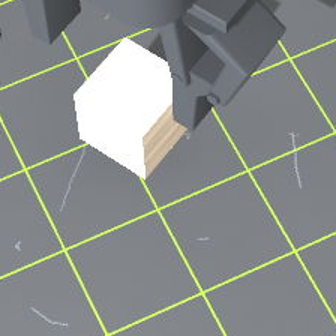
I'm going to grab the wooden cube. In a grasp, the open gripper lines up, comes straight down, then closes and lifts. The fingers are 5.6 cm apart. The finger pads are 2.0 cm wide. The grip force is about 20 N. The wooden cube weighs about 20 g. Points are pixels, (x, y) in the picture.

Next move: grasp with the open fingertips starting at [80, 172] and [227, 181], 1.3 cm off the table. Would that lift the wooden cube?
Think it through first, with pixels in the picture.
Way in: clear.
The fingers overlap it by 2.0 cm from their tips.
They meet a corner or a slope.
That's too steep for friction to hold.
Answer: No.
